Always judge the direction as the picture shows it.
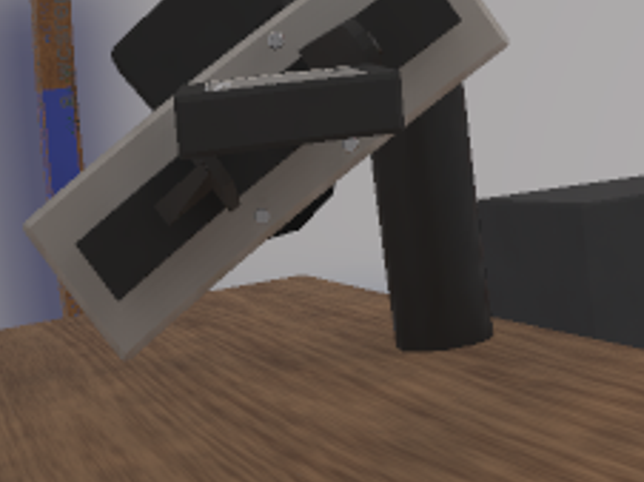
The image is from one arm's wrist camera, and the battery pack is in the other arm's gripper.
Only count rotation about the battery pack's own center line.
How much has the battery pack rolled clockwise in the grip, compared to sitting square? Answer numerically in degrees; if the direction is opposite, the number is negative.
+31
